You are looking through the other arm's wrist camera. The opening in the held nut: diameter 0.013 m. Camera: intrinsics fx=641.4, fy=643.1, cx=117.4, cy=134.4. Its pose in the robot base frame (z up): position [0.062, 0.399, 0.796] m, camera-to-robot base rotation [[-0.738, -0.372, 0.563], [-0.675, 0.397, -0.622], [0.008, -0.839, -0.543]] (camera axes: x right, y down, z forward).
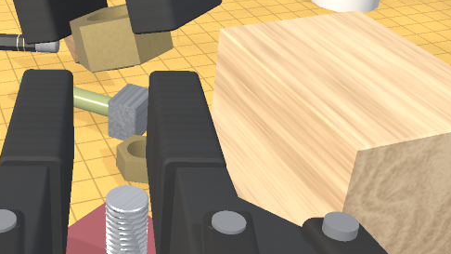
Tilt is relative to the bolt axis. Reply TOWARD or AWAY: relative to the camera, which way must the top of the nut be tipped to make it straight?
TOWARD
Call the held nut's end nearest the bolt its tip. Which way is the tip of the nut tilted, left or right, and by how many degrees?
Right, 14 degrees
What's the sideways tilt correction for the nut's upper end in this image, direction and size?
Right, 14°
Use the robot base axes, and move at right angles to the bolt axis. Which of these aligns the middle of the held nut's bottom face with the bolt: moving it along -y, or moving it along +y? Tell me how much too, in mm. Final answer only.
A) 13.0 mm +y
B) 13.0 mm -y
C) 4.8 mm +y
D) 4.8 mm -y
D
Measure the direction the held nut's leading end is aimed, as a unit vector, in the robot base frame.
[-0.32, 0.00, -0.95]
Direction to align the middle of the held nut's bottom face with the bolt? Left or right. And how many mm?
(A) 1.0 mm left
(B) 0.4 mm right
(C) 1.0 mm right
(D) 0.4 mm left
C
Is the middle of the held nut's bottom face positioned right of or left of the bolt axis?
left
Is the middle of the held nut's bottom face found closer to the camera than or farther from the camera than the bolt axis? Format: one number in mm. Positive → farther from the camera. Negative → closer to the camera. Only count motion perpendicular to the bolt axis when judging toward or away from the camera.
-5.6
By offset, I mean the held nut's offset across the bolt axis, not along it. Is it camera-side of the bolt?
Yes.
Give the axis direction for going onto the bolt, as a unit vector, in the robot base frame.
[0.00, 0.00, -1.00]
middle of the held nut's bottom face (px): (125,57)
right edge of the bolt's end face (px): (148,197)
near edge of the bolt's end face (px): (127,211)
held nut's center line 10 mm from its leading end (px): (115,13)
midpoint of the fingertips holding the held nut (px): (120,24)
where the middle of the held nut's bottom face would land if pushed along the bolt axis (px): (123,210)
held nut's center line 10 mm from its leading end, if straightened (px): (126,15)
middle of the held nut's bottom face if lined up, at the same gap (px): (130,46)
